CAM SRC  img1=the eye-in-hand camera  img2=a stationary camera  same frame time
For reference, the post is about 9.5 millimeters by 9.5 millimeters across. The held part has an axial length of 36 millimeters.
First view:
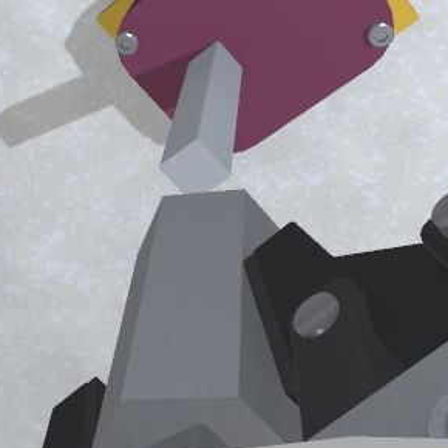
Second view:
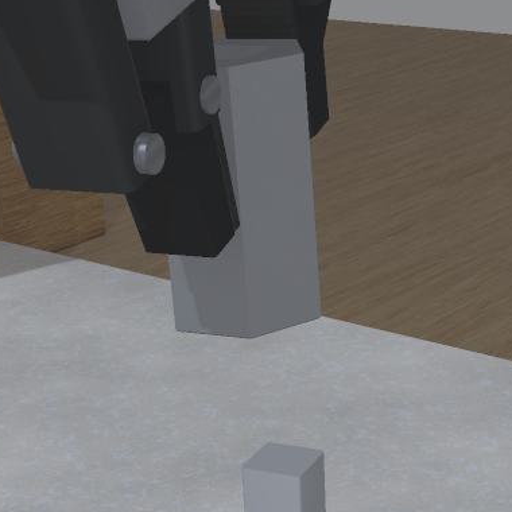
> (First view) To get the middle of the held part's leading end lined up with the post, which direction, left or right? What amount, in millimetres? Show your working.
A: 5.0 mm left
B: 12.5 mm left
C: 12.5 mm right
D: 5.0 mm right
Leading end at (213,248), post at (194,171)
Gap along the axis ≈ 24.7 mm
Pushed straight on, it lands at (224,164)
Its miss has a component of 28.3 px right
Scale that way ≈ 5.65 px/mm
Offset = 28.3 / 5.65 = 5.0 mm
Final answer: A

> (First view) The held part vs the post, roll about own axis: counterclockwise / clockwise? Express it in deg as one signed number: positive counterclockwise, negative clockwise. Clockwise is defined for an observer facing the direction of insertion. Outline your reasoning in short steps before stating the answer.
Across its leading end, its midline runs from (162,278) to (269,215)
Matched to the post, that would run from (163,279) to (268,214)
So it's rolled about 2° clockwise
Final answer: -2

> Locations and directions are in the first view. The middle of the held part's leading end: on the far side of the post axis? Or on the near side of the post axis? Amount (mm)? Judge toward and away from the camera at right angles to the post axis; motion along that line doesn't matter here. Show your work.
The first view: leading end at (213,248), post at (194,171)
The second view: leading end at (246,311), post at (283,459)
Let g be the gap along the axis, d the offset away from the first view's camera, and s the offset to the right in the first view
s ≈ 5.0 mm
In the first view it looks 10.5 mm out along the axis: 0.51 g + 0.86 d - 0.03 s = 10.5
In the second view it looks 20.7 mm out along the axis: 0.9 g + 0.41 d - 0.12 s = 20.7
Solving: g = 24.7 mm, d = -2.3 mm
Final answer: Near side, 2.3 mm

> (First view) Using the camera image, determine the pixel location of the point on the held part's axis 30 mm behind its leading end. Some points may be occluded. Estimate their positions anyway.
(199,417)

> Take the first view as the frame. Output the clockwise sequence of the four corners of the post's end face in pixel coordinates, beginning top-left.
(157,166), (197,138), (232,175), (191,202)

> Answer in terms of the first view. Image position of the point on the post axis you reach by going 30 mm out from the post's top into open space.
(173,277)

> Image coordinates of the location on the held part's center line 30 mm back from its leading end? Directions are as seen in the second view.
(228,99)

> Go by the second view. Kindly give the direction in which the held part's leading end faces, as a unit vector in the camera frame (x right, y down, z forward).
[0.07, 0.94, 0.33]

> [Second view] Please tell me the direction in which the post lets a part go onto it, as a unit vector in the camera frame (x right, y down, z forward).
[0.04, 0.94, 0.34]

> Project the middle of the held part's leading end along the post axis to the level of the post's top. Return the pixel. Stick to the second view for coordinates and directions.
(255,471)

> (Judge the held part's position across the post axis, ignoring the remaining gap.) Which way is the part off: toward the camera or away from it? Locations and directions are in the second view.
Toward the camera, 3.7 mm.

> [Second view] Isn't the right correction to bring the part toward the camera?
No
